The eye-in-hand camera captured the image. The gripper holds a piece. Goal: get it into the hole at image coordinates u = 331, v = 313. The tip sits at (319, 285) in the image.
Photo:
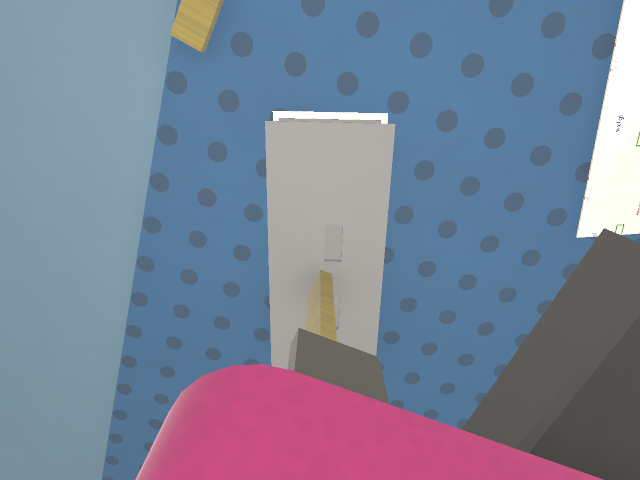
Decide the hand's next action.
Roll the piece 21.9 degrees anticlockwise, as seen from its tail end. Shift the piece 5.1 mm to the right and 13.0 mm away from the viewer. Then guide it straight in.
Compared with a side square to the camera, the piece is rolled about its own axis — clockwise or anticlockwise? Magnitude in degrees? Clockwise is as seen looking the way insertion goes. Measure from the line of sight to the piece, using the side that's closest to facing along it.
Clockwise, 23.0 degrees
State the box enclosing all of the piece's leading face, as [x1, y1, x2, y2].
[307, 269, 332, 301]
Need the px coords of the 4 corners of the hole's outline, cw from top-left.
(323, 297), (340, 297), (338, 329), (322, 329)
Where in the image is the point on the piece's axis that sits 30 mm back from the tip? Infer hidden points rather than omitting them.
(319, 325)
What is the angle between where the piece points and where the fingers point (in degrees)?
0.0 degrees
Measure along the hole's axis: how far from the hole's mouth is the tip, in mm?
0.3 mm
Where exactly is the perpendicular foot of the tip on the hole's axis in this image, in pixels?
(331, 313)
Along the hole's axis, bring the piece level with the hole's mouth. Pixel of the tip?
(319, 285)
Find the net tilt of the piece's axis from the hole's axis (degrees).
1.5 degrees
